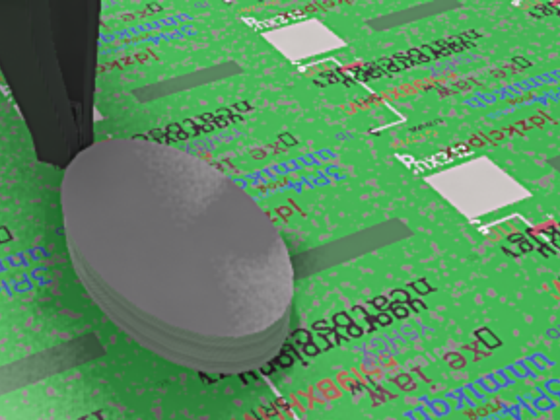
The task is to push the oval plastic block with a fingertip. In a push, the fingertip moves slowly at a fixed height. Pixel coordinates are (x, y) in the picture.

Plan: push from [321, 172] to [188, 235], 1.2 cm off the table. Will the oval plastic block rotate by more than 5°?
No.
